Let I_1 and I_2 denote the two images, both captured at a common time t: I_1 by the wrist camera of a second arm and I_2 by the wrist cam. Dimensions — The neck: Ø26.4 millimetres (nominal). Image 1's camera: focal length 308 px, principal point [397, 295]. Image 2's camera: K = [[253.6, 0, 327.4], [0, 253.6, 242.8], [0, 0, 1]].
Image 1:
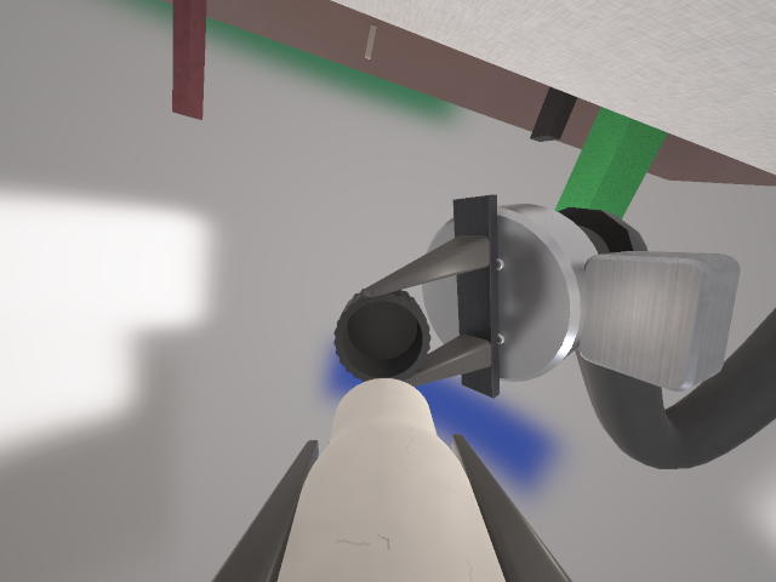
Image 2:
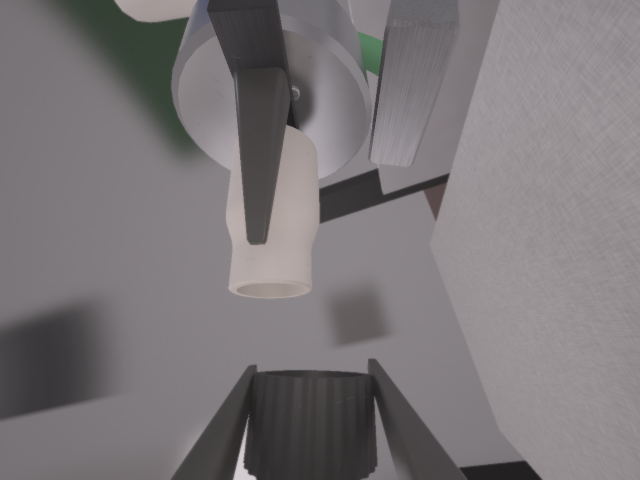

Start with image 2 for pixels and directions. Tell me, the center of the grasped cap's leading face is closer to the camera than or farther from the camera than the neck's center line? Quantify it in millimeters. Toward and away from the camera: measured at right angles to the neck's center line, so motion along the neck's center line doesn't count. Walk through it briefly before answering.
Image 2: leading end at [314, 373], neck at [271, 291]
Image 1: leading end at [382, 340], neck at [383, 420]
Let g be the gap along the axis, d the offset away from image 2's camera, and s the offset to the right in image 2
s ≈ 13.1 mm
In image 2 it looks 23.1 mm out along the axis: 0.98 g + 0.21 d - 0.02 s = 23.1
In image 1 it looks 1.2 mm across the axis (right is positive): -0.99 d - 0.14 s = 1.2
Solving: g = 24.5 mm, d = -3.1 mm
So: Closer, 3.1 mm
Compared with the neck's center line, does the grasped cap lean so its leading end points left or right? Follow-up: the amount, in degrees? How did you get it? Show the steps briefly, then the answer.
Leading end at [314, 373]
10 mm back along its center line: [312, 415]
If it were straight, that would be at [315, 415]
The difference has a component of 2.5 px left
At about 3.72 px/mm, that's 2.5 / 3.72 = 0.7 mm
Its back end leans asin(0.7 / 10) = 4° that way, so its leading end points right
So: Right, 4°
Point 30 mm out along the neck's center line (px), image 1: [380, 368]
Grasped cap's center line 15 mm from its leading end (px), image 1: [382, 327]
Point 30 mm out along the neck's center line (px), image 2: [267, 397]
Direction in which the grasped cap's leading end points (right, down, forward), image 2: [0.02, -0.92, 0.40]
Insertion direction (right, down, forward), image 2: [-0.05, -0.92, 0.38]
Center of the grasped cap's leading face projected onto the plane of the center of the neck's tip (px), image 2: [312, 288]
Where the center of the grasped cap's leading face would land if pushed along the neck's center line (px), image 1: [385, 376]
